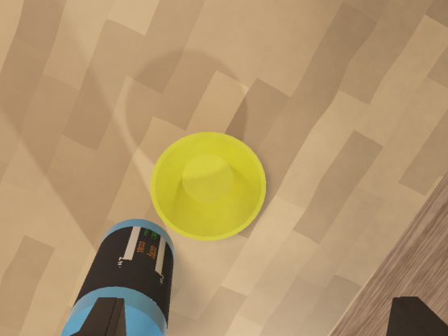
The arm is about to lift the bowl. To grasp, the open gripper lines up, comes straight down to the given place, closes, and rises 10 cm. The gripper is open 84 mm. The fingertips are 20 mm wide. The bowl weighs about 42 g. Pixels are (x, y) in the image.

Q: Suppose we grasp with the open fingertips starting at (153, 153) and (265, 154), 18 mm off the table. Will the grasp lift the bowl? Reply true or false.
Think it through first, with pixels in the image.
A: Way in: clear.
The fingers overlap it by 8 mm from their tips.
Width at the pads: 79 mm
Once gripped, the pads press on it about 20° from head-on.
Weight: about 42 g
Center of mass: (207, 182), 26 mm horizontally from the middle of where it's gripped
The pads can hold that.
Answer: true
